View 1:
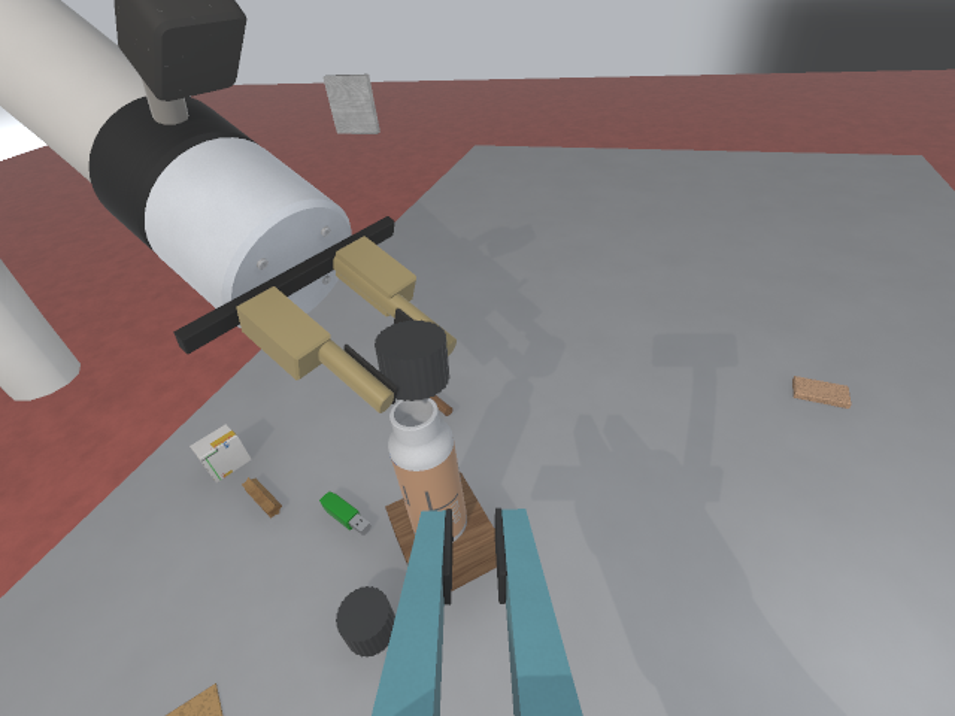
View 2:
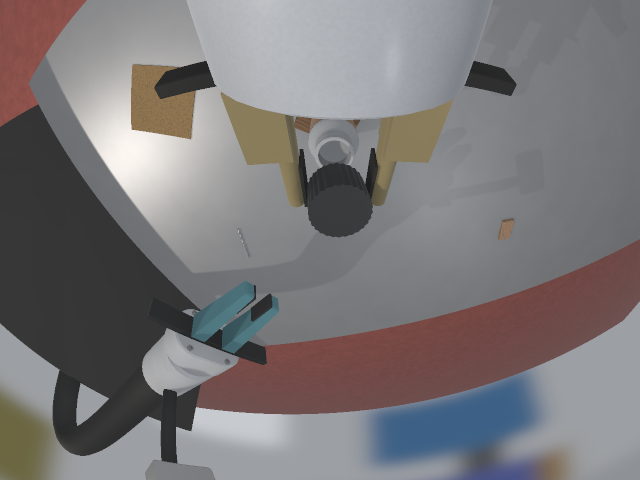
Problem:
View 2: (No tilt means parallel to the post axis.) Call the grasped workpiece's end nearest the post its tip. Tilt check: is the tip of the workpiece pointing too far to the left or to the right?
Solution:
left

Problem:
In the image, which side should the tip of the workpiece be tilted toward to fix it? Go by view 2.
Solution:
Right

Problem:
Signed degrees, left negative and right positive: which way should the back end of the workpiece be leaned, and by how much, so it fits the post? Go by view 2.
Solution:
-4.5°

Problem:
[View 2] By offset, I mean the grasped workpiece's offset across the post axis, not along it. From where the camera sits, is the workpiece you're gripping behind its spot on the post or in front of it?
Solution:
Behind
